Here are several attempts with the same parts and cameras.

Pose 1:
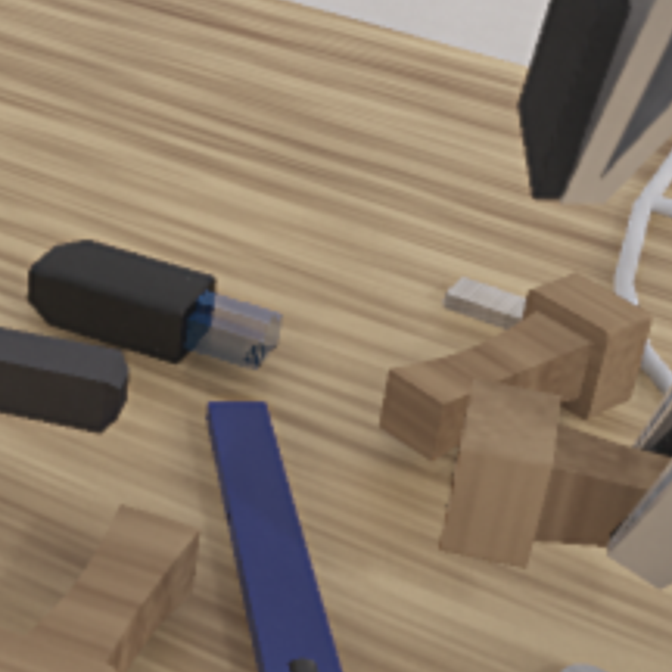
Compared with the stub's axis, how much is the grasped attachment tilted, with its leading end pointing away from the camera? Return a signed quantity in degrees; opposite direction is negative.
0
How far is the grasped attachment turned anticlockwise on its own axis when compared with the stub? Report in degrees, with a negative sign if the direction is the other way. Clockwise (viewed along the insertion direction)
0
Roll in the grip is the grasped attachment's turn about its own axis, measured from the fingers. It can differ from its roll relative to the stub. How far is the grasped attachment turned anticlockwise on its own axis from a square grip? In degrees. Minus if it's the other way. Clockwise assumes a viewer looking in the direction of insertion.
0
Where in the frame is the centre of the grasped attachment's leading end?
(455, 463)
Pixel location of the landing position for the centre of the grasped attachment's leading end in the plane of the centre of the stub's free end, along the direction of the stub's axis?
(123, 395)

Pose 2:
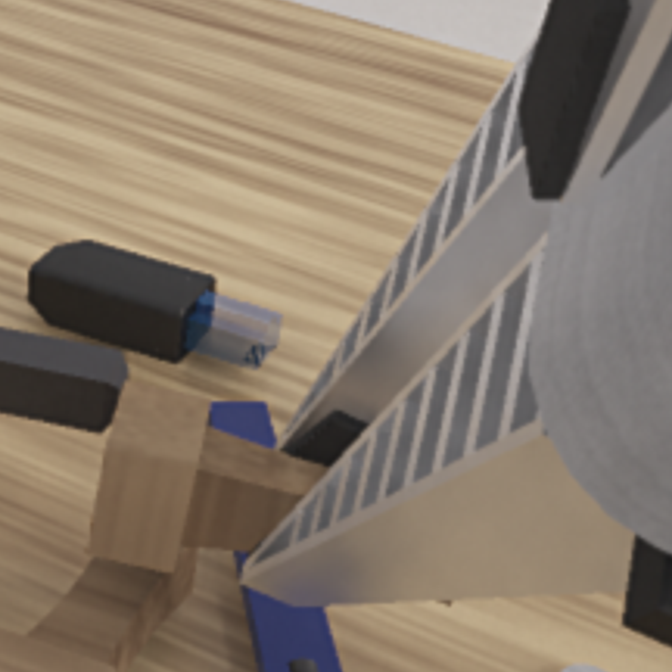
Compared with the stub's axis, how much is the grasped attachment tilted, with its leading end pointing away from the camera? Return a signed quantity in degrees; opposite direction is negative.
-8
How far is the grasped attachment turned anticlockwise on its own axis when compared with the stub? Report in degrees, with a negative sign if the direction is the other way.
-3
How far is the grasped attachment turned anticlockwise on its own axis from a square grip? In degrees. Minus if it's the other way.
-31
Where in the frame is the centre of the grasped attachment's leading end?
(105, 466)
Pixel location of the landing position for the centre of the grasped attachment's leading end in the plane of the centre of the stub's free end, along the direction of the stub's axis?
(88, 462)
